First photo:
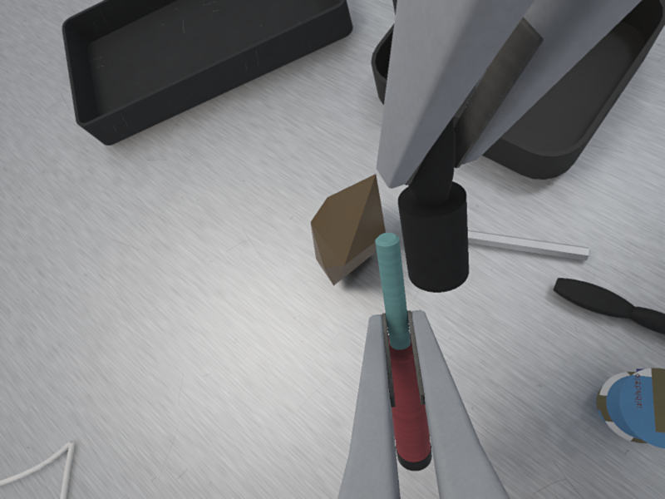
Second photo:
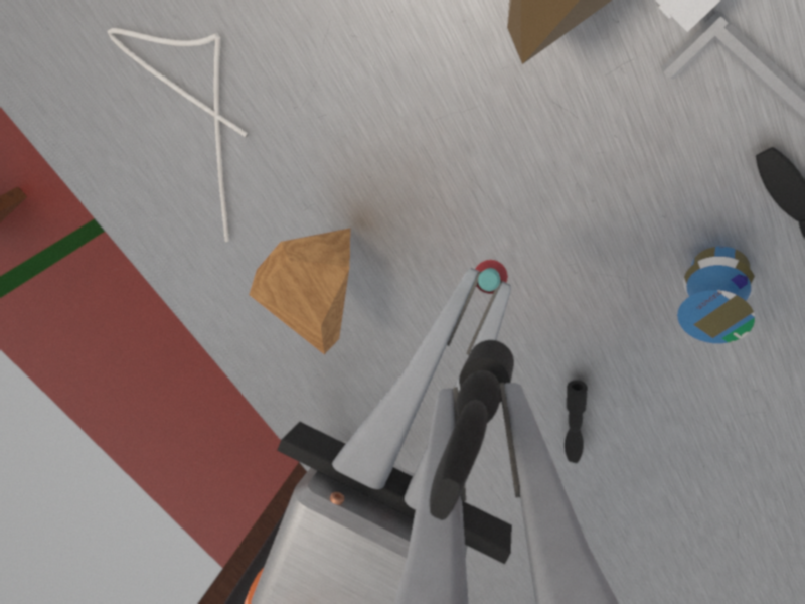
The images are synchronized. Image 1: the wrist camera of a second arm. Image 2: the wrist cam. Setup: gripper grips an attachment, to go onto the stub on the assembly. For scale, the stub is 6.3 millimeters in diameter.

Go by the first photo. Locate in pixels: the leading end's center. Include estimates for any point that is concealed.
(438, 272)

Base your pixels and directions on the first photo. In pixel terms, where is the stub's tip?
(386, 237)

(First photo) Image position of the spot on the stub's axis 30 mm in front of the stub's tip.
(372, 124)

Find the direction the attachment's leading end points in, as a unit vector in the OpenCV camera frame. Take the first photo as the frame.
[0.21, 0.76, 0.62]

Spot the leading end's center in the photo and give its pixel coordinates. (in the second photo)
(491, 361)

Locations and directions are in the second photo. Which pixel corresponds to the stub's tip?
(489, 280)

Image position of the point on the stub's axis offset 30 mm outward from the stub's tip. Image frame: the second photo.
(487, 283)

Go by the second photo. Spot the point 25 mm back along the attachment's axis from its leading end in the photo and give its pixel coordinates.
(482, 389)

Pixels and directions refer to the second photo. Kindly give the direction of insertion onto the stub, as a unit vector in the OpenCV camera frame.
[0.16, -0.07, 0.98]

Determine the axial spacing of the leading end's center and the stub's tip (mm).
2.2

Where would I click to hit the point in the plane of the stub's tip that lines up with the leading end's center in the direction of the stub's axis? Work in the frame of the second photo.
(491, 360)

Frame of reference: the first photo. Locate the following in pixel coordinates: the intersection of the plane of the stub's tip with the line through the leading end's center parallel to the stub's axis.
(438, 280)

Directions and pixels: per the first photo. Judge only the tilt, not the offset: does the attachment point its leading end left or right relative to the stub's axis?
right

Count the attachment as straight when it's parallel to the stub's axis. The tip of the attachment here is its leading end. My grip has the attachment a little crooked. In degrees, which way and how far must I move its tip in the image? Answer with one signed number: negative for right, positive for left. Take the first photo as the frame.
2°

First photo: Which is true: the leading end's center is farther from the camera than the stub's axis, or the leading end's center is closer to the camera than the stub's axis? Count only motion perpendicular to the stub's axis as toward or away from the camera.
closer

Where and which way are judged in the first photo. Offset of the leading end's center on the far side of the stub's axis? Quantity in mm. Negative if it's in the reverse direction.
-20.4

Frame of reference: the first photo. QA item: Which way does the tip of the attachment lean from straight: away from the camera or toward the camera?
The tip leans 7° away from the camera.

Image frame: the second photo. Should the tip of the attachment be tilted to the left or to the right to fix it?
The tip should be tilted to the left.

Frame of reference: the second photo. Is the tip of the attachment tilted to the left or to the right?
The tip is tilted to the right.

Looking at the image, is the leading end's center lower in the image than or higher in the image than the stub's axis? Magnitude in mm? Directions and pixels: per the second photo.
23.2 mm lower

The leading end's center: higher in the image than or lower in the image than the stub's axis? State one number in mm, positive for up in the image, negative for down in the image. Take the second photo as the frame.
-23.2
